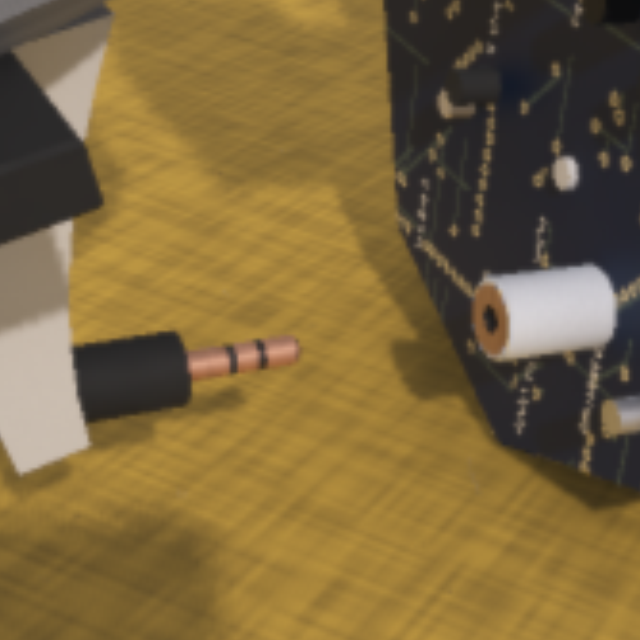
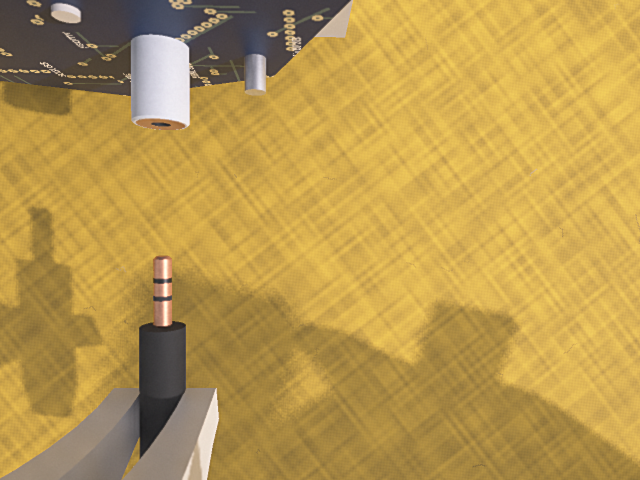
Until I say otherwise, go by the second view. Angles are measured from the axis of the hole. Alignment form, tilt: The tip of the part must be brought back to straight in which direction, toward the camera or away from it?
The tip must be brought back 3.0° away from the camera.
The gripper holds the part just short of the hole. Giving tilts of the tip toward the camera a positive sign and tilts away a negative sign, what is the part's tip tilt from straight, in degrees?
+3.0°
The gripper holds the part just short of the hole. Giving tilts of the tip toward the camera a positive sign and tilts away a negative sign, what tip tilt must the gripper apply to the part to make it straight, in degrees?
-3.0°
